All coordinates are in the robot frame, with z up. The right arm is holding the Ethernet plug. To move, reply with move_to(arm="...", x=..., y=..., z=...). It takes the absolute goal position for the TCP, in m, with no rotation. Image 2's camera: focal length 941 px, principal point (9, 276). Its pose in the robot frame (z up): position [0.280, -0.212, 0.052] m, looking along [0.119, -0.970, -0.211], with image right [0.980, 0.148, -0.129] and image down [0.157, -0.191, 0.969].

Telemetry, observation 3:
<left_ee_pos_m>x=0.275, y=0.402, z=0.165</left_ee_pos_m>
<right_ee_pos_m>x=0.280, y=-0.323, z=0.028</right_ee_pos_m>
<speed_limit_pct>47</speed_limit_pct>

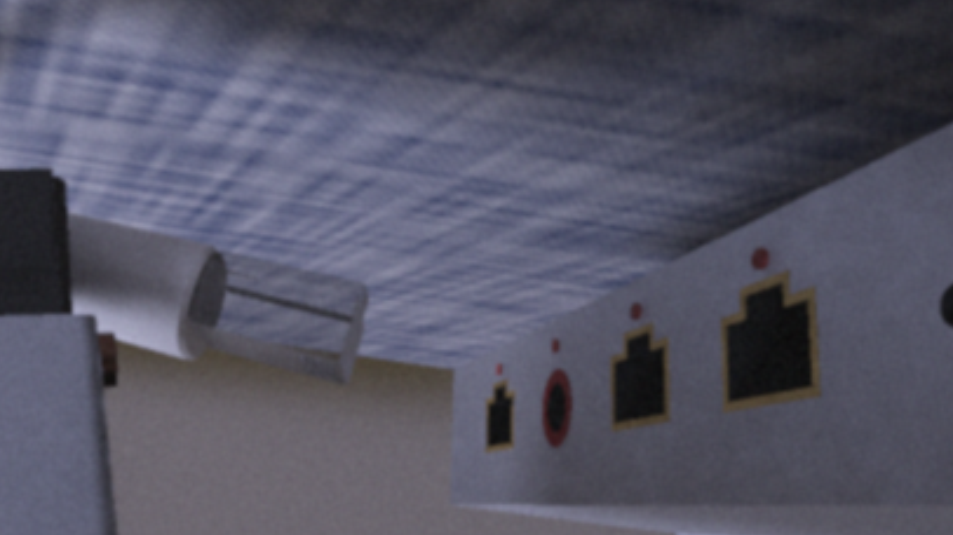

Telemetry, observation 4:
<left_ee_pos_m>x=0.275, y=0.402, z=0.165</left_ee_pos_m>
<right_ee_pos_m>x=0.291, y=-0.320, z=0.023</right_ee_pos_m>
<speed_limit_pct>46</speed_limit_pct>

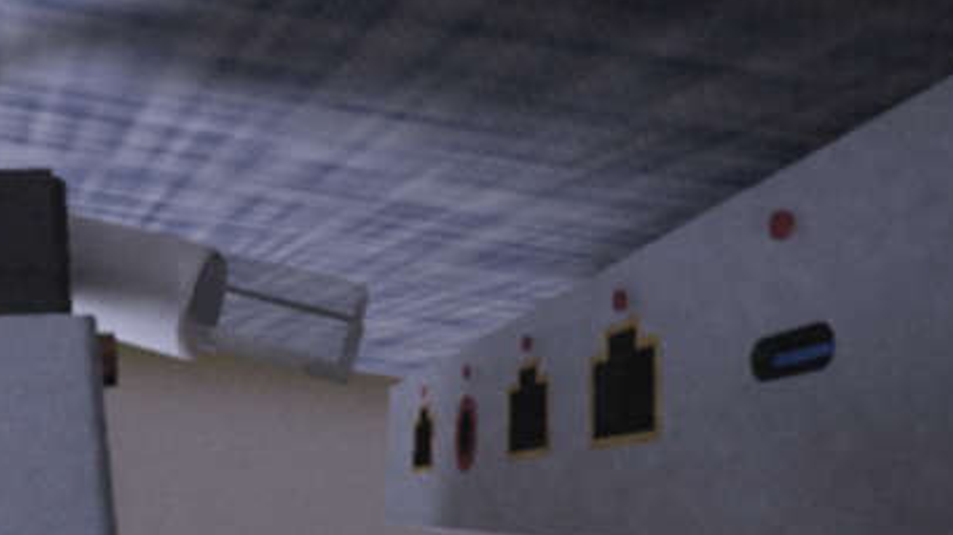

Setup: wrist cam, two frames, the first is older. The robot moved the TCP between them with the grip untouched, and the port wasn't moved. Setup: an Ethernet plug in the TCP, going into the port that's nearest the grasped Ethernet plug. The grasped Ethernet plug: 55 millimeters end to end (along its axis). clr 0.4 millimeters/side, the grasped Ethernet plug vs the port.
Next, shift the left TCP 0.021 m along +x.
move_to(arm="left", x=0.296, y=0.402, z=0.165)
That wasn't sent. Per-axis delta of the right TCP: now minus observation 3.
x=0.011, y=0.003, z=-0.005
